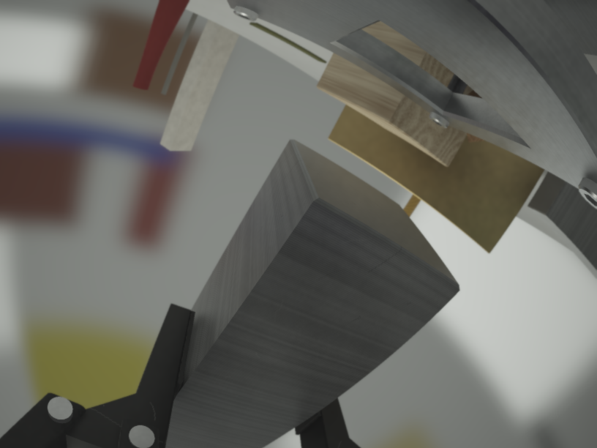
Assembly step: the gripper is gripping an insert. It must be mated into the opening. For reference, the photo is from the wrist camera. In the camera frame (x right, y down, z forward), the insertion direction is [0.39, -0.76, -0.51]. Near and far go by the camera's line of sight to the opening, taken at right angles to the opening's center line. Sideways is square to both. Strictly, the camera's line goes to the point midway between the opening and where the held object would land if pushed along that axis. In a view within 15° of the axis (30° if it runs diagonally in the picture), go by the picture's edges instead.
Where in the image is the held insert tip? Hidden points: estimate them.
[372, 201]

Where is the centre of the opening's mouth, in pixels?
[422, 81]

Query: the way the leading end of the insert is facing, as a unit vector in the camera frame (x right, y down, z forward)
[0.46, -0.72, -0.53]

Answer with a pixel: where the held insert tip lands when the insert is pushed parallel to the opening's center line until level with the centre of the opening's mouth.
[440, 83]

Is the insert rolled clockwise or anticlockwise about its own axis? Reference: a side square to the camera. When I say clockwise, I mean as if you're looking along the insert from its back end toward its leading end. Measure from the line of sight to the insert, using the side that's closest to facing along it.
Clockwise

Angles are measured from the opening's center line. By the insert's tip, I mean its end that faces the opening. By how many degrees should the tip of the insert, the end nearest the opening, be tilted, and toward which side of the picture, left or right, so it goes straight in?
4° to the left

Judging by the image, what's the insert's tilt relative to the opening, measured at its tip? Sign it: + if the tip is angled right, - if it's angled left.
4°

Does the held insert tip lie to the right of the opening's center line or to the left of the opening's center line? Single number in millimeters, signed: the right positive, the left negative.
3.3

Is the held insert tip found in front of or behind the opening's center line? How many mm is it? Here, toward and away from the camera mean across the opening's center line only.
7.0 mm in front

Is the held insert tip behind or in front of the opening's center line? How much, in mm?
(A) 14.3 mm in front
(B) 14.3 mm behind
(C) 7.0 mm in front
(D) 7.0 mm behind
C

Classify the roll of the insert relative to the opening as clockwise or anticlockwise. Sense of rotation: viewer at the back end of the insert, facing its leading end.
Clockwise

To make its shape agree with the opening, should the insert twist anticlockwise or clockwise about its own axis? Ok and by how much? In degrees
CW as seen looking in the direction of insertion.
2° anticlockwise

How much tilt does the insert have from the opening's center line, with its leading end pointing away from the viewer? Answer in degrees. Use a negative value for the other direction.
0

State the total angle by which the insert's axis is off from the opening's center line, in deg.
4
